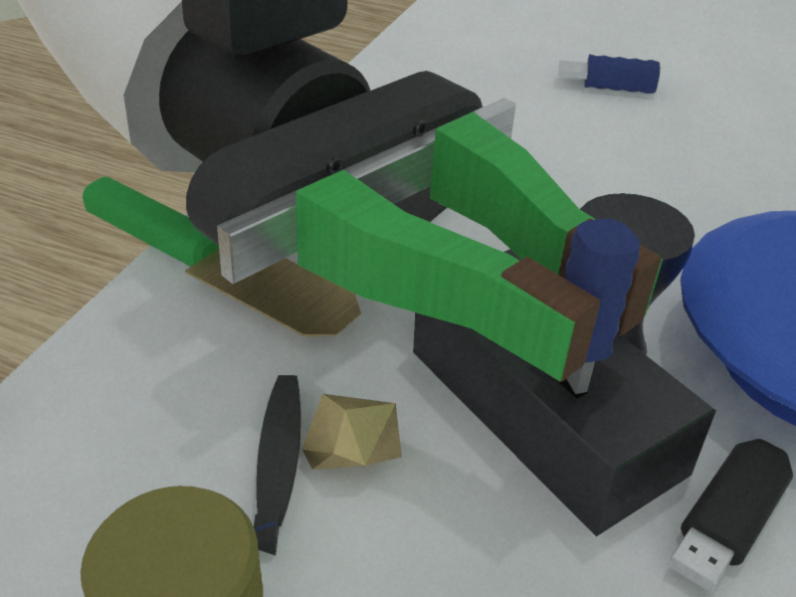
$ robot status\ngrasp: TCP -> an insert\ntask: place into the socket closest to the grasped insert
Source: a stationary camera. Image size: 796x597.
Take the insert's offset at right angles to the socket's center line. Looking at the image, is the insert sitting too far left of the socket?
No
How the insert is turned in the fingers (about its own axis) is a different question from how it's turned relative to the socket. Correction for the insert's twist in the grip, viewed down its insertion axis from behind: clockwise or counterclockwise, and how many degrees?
Counterclockwise 29°
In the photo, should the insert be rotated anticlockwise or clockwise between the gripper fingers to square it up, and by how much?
It should be rotated 29° anticlockwise between the fingers.
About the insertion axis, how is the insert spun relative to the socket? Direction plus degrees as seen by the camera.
CW 19°
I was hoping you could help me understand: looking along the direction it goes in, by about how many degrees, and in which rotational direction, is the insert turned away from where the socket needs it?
19° clockwise
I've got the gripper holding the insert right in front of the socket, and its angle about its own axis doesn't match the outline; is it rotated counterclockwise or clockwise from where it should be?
It's rotated 19° clockwise from where it should be.
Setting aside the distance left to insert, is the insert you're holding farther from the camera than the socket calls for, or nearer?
Nearer
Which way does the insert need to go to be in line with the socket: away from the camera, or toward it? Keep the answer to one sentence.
It needs to go away from the camera.
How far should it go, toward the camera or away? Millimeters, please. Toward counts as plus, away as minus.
-0.9 mm
